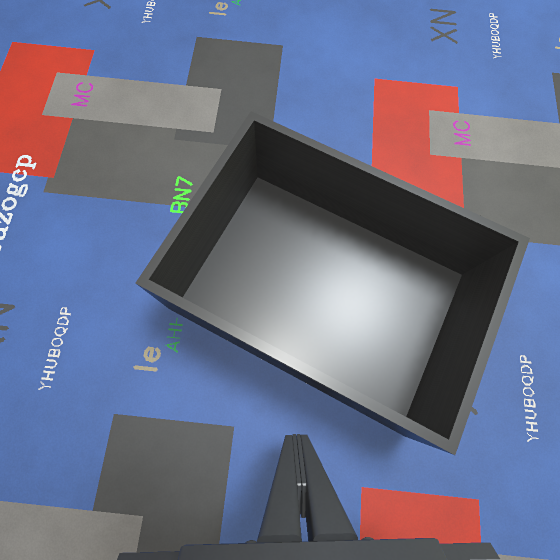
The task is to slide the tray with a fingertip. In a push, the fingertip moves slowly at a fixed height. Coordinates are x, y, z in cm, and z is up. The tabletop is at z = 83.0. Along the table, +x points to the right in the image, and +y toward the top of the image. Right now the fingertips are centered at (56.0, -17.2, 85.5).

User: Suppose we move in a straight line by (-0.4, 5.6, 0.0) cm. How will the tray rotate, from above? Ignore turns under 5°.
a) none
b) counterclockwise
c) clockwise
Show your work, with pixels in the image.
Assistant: The push goes from (296, 448) to (286, 323).
In the image, it goes mostly up.
The center of mass is at (327, 281).
The push's line passes left of the center of mass.
Pushing up, left of the center of mass, turns it clockwise.
Answer: c

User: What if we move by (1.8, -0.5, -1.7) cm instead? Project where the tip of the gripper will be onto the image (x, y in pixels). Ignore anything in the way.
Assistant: (330, 453)

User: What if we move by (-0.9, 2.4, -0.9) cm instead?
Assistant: (275, 391)

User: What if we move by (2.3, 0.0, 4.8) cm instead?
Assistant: (380, 474)

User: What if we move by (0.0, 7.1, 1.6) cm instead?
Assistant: (296, 284)

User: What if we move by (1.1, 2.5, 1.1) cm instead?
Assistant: (321, 389)
